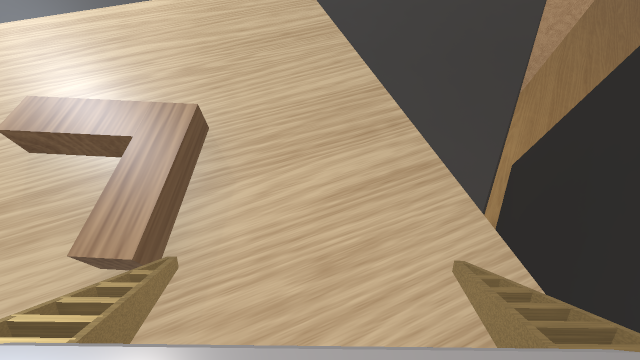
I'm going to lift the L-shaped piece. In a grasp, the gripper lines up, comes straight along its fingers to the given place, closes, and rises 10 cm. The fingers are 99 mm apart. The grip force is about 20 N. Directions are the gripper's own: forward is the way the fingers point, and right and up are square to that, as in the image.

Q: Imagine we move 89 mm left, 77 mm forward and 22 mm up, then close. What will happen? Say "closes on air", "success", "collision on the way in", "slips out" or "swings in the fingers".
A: success
